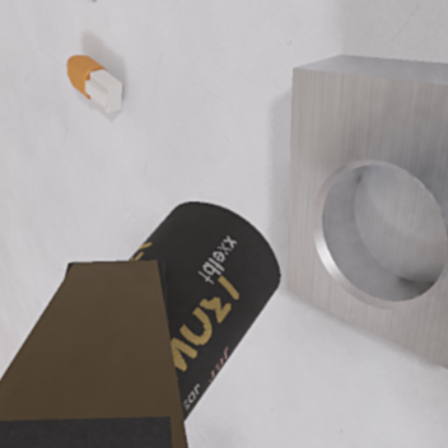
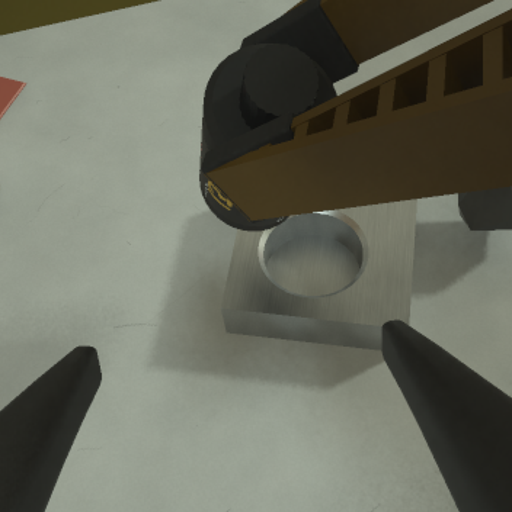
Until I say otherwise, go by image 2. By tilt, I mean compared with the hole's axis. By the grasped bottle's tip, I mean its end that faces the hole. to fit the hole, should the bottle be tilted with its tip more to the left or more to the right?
right
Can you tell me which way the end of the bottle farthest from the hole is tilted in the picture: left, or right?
Right
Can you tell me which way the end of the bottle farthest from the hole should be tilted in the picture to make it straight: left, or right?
Left
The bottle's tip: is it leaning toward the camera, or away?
away
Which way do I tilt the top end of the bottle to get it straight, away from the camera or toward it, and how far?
Away from the camera, 22 degrees
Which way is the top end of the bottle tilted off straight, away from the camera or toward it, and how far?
Toward the camera, 22 degrees
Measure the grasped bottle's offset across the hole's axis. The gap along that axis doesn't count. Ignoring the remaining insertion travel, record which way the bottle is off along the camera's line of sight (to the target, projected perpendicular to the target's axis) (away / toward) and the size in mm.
Away, 5 mm
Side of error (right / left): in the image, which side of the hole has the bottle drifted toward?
Left
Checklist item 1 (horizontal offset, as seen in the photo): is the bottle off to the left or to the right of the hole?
Left
